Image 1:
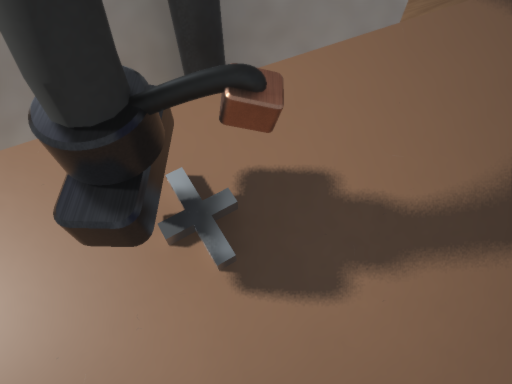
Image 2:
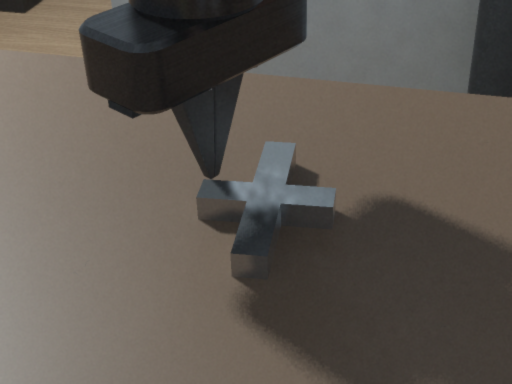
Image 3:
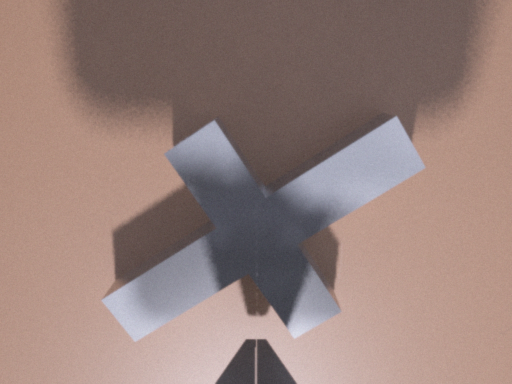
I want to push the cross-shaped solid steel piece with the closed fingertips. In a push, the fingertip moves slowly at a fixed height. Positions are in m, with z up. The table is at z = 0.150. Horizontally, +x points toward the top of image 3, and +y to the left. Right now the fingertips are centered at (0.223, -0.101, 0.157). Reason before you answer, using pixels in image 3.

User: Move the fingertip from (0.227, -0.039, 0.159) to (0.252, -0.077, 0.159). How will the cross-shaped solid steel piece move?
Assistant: Center of mass: (256, 228)
Path: (77, 338) to (184, 273)
Looking along the push, its line passes 0.001 m left of the center of mass.
That leaves almost no lever to turn it.
Answer: It slides along with almost no turn.
